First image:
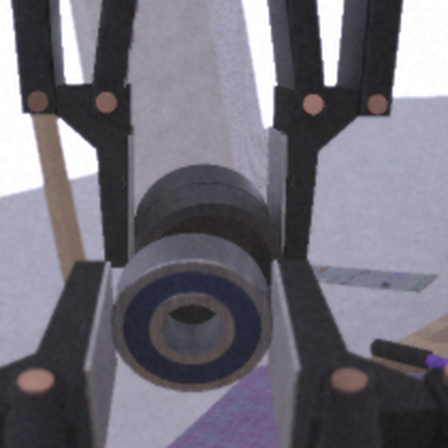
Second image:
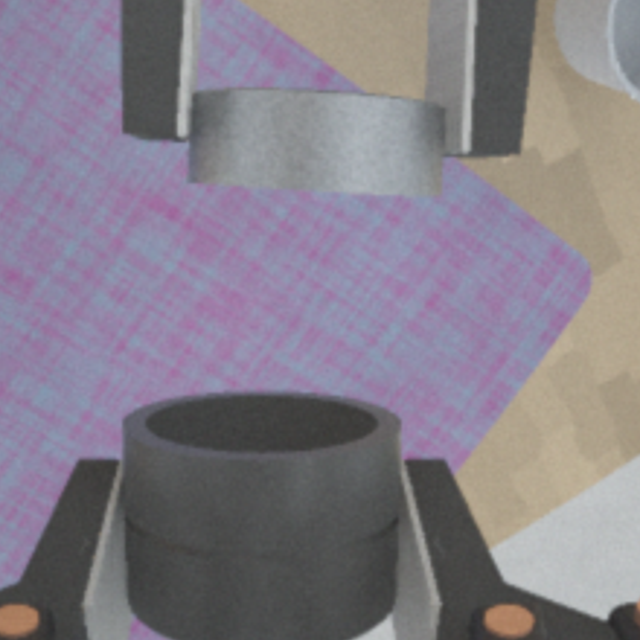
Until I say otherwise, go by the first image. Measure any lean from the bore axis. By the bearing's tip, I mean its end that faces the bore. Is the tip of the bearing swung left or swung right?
It's swung right.
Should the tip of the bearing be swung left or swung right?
It should be swung left.
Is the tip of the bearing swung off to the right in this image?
Yes.
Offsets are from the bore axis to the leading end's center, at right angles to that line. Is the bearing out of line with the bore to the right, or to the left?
left
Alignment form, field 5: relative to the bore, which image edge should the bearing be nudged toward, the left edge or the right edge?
Right edge
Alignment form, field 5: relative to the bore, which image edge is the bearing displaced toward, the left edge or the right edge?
Left edge
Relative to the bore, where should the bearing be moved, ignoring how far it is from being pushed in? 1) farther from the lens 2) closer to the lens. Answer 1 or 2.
1
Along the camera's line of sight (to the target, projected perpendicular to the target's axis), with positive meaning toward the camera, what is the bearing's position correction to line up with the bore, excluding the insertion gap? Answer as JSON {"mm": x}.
{"mm": -11}
